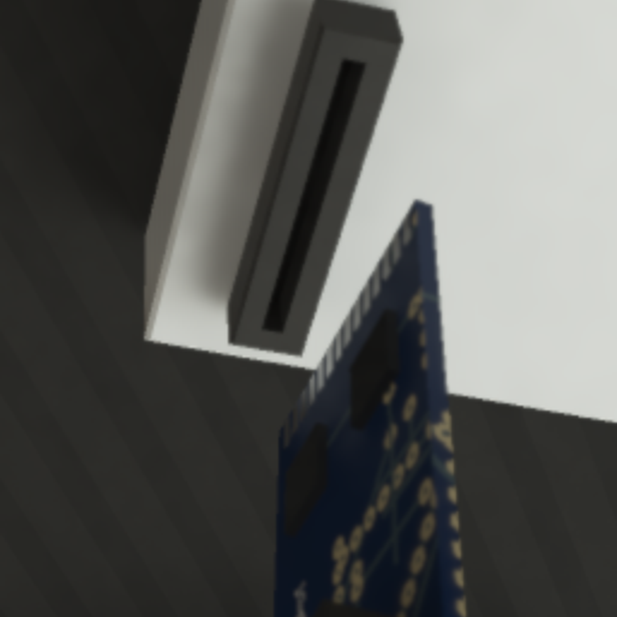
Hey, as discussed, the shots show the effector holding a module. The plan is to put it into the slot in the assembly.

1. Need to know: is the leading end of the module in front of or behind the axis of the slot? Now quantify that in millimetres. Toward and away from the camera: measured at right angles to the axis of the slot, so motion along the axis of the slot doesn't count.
behind, 3.5 mm

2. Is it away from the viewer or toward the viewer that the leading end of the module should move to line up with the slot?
toward

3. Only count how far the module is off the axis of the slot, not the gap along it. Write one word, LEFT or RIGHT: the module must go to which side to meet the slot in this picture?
LEFT

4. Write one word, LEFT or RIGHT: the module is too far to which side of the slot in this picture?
RIGHT

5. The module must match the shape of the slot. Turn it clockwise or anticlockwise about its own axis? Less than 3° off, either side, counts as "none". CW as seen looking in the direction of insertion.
anticlockwise

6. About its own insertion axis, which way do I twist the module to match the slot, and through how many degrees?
Counterclockwise, through 7.7 degrees.

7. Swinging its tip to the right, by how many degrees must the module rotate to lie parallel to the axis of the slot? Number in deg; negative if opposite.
-5.6

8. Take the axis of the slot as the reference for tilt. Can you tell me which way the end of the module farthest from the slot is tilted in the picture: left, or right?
Left

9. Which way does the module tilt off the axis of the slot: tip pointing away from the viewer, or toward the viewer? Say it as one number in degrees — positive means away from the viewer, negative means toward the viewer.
-6.2

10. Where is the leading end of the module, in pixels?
[350, 324]

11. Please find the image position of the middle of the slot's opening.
[311, 203]

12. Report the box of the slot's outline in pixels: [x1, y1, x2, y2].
[261, 58, 366, 333]

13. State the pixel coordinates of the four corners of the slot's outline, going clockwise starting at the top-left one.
[342, 58], [366, 63], [282, 333], [261, 329]

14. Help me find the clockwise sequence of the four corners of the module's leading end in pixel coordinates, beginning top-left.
[415, 197], [432, 203], [294, 435], [279, 430]

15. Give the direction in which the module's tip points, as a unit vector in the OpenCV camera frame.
[0.06, -0.69, 0.72]

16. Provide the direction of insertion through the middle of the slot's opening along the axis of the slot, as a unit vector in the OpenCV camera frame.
[-0.02, -0.59, 0.81]

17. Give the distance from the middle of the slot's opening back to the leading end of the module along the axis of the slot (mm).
16.3 mm

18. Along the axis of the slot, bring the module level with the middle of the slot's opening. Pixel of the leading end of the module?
[334, 231]
